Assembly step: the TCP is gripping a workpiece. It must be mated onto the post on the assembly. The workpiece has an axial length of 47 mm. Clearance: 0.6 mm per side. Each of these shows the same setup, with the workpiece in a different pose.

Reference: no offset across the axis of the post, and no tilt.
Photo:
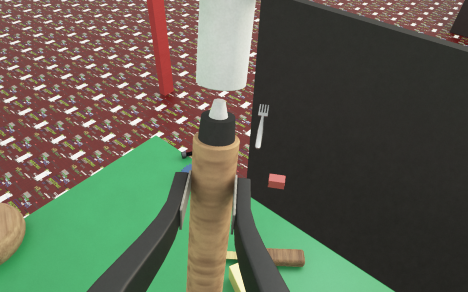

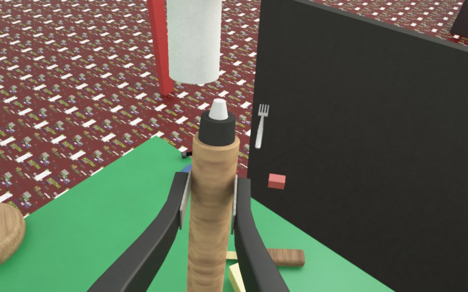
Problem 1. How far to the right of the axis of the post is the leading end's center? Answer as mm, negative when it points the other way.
-9.6
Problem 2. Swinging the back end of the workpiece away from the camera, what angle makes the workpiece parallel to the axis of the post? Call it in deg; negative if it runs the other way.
+2
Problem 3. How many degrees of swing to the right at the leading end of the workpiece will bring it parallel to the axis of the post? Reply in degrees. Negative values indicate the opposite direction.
-2
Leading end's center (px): [194, 76]
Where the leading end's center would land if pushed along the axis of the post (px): [193, 95]
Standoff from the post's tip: 7.1 mm
